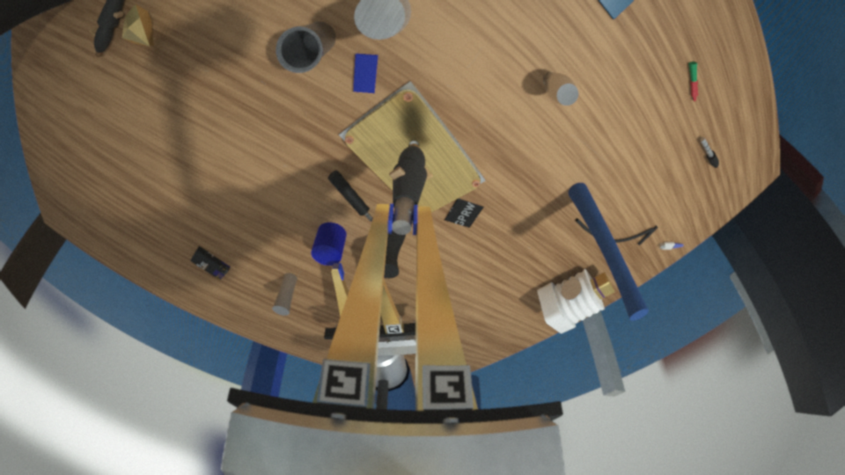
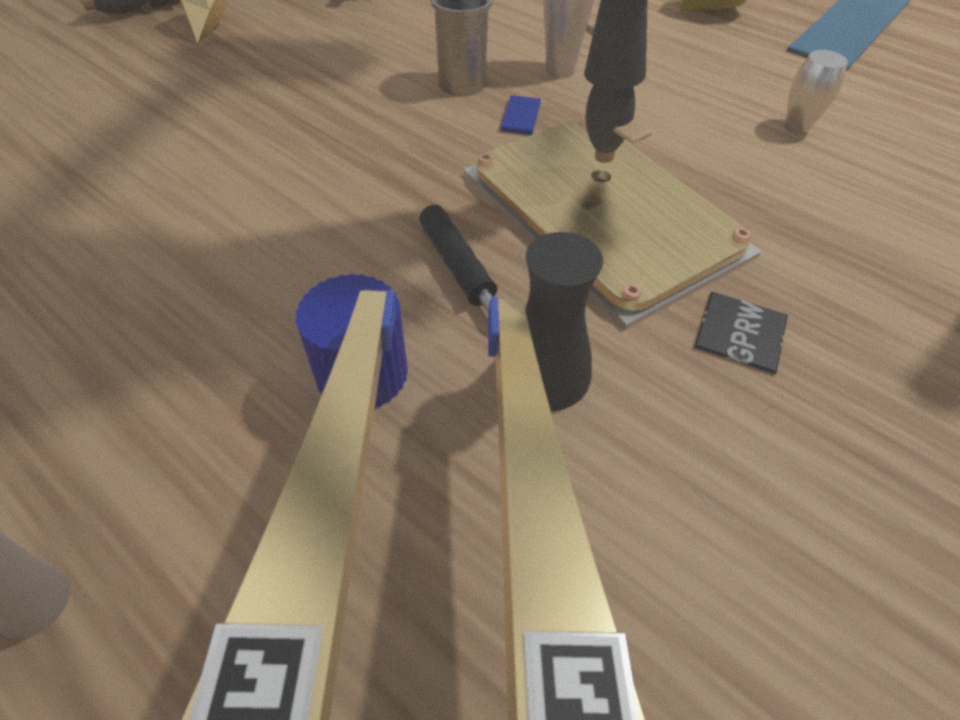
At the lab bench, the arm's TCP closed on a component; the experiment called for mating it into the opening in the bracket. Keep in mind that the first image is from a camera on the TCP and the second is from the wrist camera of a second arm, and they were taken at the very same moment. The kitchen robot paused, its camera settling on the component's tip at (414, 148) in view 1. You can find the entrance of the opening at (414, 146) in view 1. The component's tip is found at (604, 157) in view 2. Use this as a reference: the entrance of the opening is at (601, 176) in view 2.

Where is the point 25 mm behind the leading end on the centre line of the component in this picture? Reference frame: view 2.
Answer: (611, 98)

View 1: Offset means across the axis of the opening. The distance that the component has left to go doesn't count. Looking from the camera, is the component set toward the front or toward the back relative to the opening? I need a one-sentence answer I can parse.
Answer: It is set toward the front.

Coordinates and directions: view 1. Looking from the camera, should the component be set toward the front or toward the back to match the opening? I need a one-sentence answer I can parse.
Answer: It should be set toward the back.

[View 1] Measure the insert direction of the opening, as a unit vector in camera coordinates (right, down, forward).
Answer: [-0.01, -0.72, 0.70]

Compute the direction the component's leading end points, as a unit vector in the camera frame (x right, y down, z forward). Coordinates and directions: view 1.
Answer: [0.06, -0.71, 0.70]

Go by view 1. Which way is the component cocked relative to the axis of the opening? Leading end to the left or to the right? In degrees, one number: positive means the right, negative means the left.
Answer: +3.7

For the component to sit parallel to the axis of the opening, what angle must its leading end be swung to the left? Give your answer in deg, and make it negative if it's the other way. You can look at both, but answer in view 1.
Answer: +3.7

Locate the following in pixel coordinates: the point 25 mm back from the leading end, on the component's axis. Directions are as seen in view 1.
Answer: (411, 166)

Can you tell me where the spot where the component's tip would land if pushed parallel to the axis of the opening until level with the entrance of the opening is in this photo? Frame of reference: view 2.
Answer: (601, 172)

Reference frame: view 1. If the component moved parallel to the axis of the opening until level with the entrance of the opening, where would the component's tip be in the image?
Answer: (414, 143)

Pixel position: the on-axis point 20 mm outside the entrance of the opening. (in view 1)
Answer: (413, 159)
